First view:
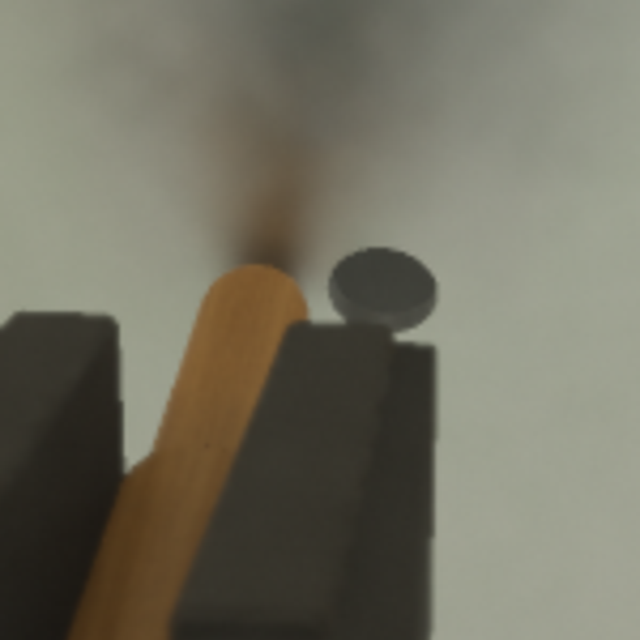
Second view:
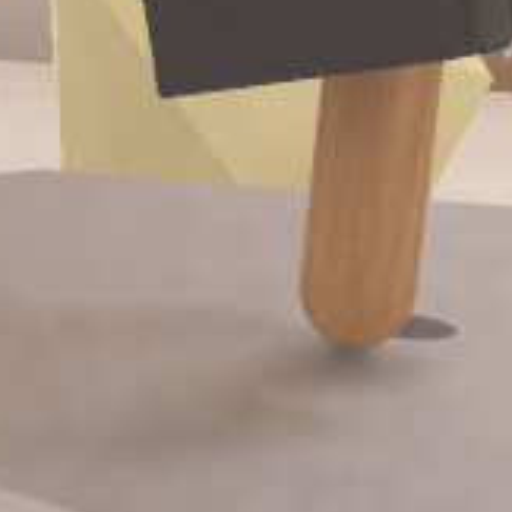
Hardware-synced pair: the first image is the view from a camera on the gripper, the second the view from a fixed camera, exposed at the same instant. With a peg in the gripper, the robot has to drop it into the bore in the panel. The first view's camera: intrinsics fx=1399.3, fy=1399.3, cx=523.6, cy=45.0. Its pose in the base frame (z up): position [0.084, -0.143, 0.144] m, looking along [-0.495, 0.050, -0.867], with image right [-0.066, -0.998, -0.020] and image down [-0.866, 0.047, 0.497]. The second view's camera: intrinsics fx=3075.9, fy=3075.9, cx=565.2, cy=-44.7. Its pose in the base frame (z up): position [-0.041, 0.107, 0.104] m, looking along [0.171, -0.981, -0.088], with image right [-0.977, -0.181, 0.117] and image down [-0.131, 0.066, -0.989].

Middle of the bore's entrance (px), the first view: [382, 291]
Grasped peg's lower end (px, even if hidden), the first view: [263, 285]
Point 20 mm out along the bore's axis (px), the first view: [352, 474]
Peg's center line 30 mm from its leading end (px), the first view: [179, 584]
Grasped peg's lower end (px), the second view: [351, 345]
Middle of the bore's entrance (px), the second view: [398, 325]
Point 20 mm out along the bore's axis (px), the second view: [427, 73]
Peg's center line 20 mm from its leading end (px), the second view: [381, 82]
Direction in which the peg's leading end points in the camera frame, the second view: [-0.12, 0.99, 0.09]
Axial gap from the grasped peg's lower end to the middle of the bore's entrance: 0 mm
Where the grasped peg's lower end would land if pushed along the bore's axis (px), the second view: [351, 347]
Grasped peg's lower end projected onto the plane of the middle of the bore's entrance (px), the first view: [263, 284]
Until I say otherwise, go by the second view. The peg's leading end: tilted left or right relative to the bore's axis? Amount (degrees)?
0°
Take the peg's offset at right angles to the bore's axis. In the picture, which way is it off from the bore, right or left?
left
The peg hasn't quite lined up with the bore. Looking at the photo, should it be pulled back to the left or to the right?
It should be pulled back to the right.
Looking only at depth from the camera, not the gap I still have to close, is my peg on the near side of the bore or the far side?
It's on the near side.
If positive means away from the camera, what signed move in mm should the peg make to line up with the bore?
+9 mm
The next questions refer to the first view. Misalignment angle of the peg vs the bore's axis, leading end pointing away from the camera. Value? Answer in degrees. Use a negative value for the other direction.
0
